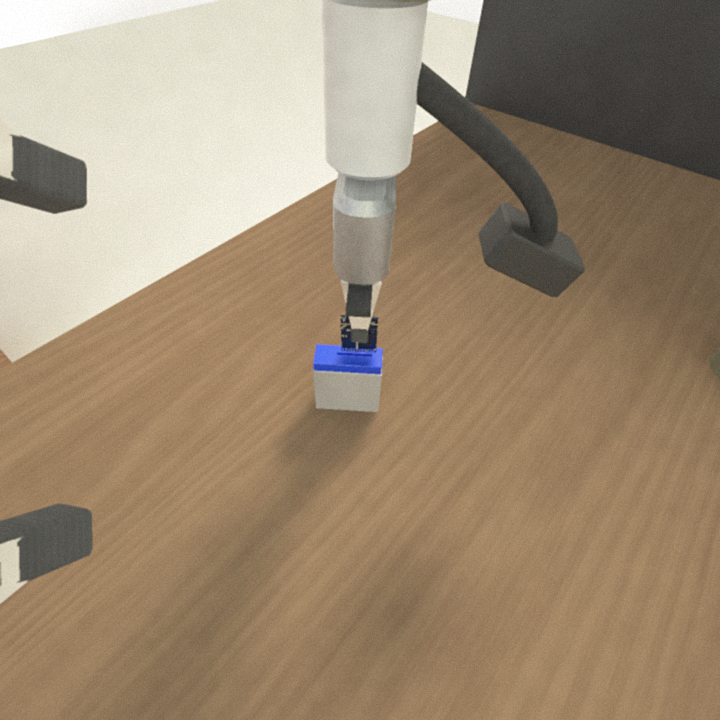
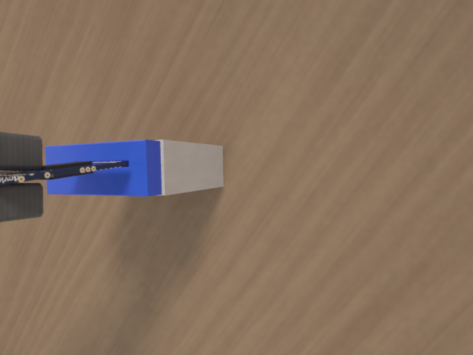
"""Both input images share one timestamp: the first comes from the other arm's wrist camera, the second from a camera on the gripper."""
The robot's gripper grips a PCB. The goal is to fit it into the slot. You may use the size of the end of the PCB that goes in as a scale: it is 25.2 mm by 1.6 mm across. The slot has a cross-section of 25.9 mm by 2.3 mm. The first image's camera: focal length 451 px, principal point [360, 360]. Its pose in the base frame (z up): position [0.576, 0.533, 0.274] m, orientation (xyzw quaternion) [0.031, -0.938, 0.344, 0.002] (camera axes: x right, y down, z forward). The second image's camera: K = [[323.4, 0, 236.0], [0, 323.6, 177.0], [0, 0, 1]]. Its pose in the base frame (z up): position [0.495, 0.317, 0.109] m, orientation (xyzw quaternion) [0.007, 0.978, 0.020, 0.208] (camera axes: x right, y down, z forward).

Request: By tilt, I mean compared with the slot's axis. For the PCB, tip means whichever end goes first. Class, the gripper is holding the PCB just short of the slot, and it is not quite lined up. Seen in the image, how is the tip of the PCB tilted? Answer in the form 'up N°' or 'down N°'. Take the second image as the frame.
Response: up 6°
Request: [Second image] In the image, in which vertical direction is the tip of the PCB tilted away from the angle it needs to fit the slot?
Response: Up
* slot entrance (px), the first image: [354, 354]
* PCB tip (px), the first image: [358, 351]
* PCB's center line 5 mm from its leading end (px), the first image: [359, 347]
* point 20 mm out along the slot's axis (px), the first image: [354, 335]
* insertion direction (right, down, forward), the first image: [-0.03, 0.65, 0.76]
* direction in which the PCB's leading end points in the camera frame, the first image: [-0.01, 0.57, 0.82]
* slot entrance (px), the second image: [99, 164]
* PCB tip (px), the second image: [98, 164]
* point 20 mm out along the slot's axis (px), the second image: [47, 164]
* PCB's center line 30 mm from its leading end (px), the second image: [6, 176]
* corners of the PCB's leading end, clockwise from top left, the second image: [72, 162], [126, 161], [126, 165], [73, 167]
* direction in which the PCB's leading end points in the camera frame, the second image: [0.41, -0.14, 0.90]
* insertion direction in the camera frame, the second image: [0.41, -0.04, 0.91]
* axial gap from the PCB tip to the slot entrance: 3.6 mm
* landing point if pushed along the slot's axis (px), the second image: [106, 164]
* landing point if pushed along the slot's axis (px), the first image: [358, 354]
